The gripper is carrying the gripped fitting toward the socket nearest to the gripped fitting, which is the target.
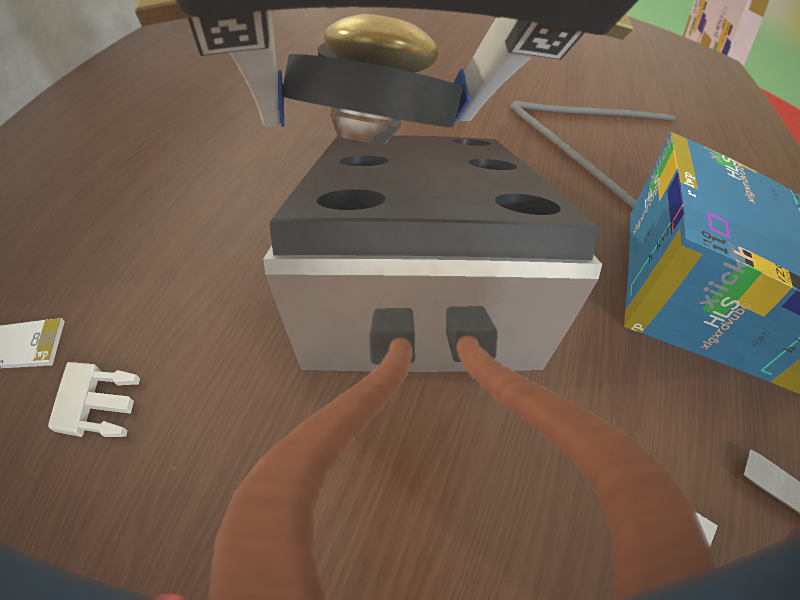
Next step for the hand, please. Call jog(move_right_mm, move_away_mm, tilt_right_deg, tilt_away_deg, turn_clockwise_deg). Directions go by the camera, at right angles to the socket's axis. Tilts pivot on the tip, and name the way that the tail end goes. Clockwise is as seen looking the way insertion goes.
jog(-3.9, 1.5, -11, -2, 0)
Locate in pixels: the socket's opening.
[351, 198]
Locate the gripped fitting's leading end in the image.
[361, 138]
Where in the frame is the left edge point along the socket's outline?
[316, 200]
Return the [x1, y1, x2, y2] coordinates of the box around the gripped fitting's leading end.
[336, 133, 386, 144]
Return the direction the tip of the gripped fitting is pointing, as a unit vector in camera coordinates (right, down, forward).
[-0.21, 0.87, 0.44]
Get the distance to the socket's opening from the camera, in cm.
15.6 cm
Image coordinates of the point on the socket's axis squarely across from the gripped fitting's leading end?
[350, 138]
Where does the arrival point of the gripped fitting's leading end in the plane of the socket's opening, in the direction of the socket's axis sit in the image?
[362, 199]
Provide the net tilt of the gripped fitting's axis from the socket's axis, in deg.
12
